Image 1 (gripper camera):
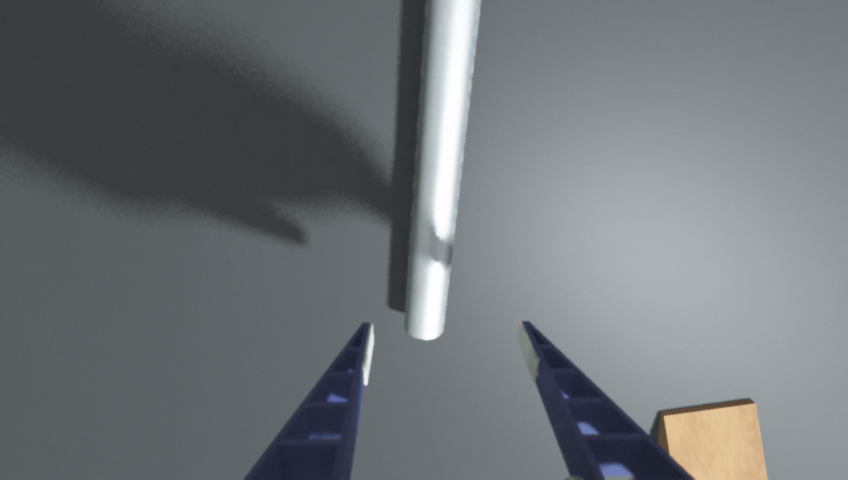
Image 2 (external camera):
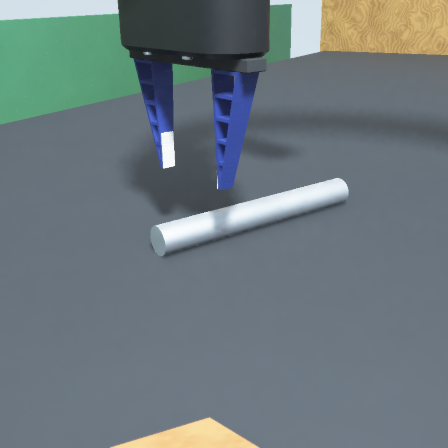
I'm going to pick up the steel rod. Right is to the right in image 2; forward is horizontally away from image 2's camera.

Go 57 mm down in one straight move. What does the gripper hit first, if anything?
The table
